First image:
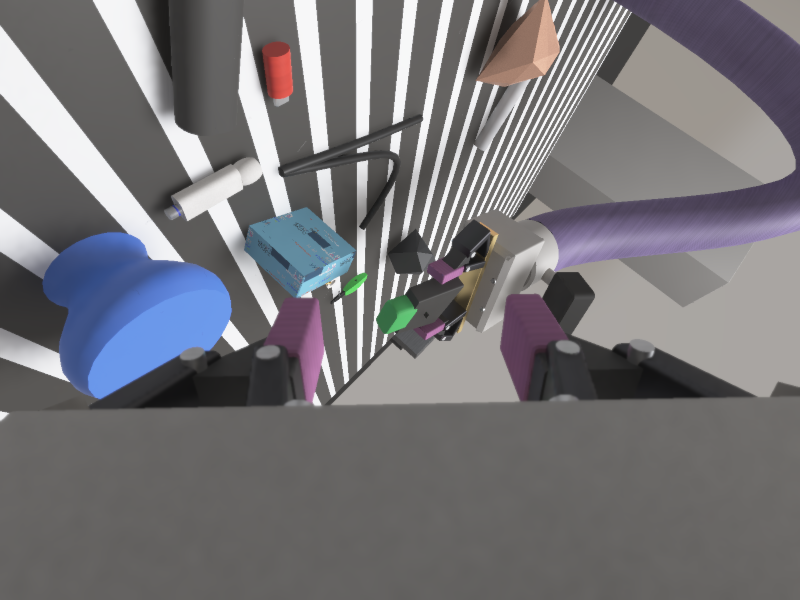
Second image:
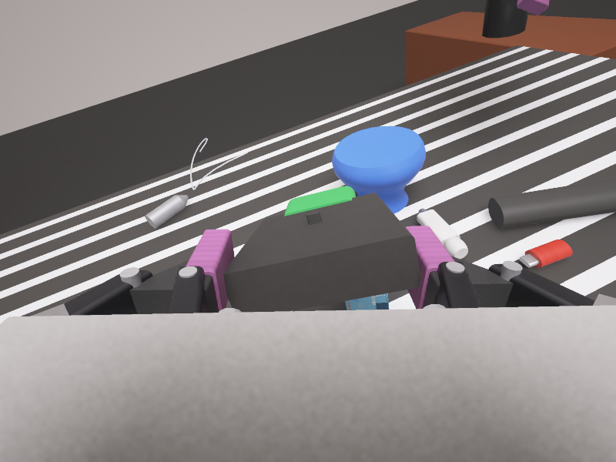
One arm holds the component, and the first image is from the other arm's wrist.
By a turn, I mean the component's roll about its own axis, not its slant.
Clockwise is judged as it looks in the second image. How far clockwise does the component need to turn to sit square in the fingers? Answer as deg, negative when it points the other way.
15

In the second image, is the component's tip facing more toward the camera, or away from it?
Away
